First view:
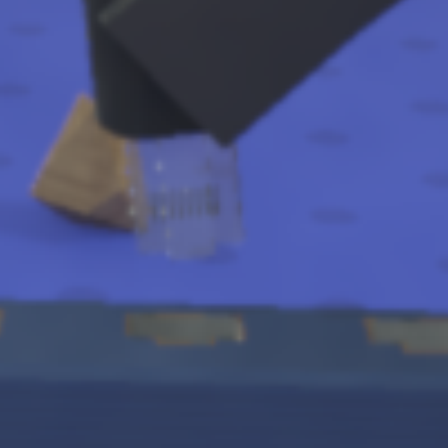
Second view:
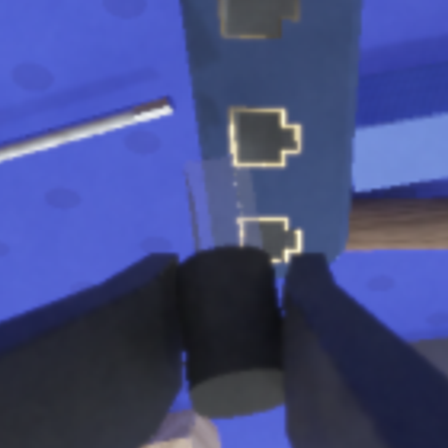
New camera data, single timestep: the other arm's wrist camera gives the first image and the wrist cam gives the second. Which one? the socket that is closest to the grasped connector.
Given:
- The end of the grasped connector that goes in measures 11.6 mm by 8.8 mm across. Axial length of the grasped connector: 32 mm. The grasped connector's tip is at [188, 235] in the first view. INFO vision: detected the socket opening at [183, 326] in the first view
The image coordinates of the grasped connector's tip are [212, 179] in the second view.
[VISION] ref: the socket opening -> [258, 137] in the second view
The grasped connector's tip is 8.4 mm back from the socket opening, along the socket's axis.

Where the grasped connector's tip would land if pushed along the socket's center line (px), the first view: [185, 308]
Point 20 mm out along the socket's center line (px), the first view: [191, 147]
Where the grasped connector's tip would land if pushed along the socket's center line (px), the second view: [217, 135]
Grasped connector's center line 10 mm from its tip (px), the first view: [181, 154]
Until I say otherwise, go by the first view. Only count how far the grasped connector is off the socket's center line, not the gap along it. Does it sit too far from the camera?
Yes.
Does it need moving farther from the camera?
No.
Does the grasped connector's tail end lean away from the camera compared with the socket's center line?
No
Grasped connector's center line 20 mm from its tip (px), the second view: [230, 307]
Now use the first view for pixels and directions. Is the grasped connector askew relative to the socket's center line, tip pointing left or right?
Right
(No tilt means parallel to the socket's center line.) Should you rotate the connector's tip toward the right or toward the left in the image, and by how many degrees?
Toward the left, 7.0°
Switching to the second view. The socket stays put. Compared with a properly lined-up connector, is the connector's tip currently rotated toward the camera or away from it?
The tip is rotated 6.3° toward the camera.
